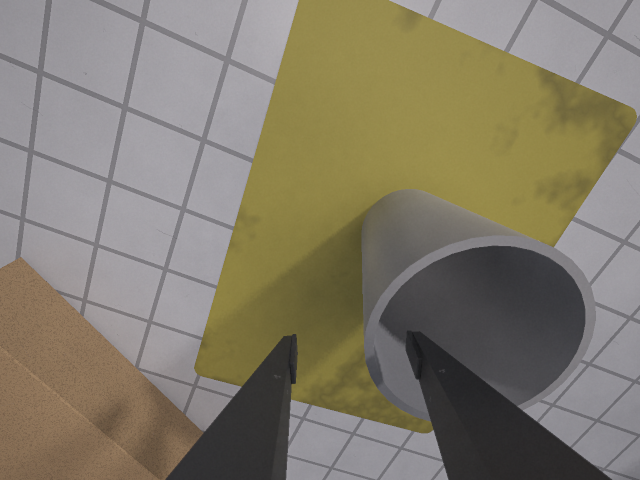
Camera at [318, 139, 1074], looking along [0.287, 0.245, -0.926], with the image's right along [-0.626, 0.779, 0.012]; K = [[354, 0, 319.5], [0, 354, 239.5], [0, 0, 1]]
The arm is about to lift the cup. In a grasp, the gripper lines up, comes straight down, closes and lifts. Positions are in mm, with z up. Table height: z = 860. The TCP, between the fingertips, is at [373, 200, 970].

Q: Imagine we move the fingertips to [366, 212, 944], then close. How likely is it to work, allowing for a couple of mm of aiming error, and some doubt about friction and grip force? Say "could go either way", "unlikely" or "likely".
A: likely
